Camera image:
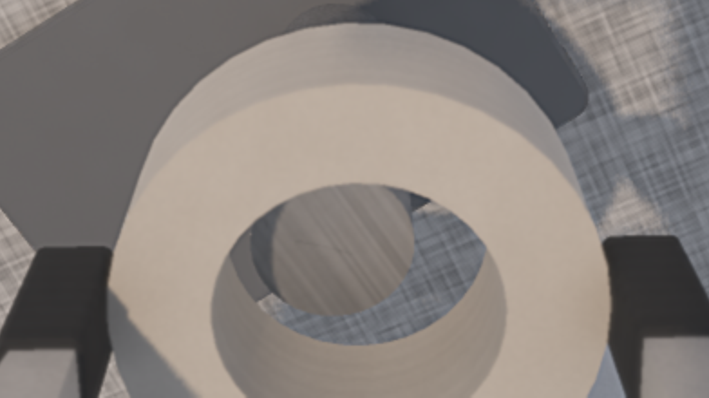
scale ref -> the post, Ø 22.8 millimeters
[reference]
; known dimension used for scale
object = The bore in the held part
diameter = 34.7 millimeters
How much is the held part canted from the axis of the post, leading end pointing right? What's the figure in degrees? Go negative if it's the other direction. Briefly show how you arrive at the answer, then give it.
Leading end at [357, 231]
10 mm back along its center line: [358, 273]
If it were straight, that would be at [358, 274]
The difference has a component of 0.1 px left
At about 8.07 px/mm, that's 0.1 / 8.07 = 0.0 mm
Its back end leans asin(0.0 / 10) = 0° that way
Answer: 0
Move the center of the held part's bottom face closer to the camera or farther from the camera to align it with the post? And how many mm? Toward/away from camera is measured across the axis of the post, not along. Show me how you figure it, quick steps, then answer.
Leading end at [357, 231], post at [332, 244]
Gap along the axis ≈ 6.9 mm
Pushed straight on, it lands at [356, 205]
Its miss has a component of 39.0 px closer to the camera
Scale that way ≈ 6.47 px/mm
Offset = 39.0 / 6.47 = 6.0 mm
Answer: 6.0 mm farther
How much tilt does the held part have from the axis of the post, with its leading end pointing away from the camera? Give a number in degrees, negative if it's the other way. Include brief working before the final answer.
If it were straight, the held part would be seen about 30° from end-on
It's seen about 30° from end-on
Its back end leans 30 - 30 = 0°
Answer: 0
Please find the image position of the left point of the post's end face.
[250, 244]
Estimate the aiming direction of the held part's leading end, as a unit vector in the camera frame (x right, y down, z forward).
[0.00, -0.27, 0.96]
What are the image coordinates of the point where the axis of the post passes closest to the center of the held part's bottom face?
[331, 272]
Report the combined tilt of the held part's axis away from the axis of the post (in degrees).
0
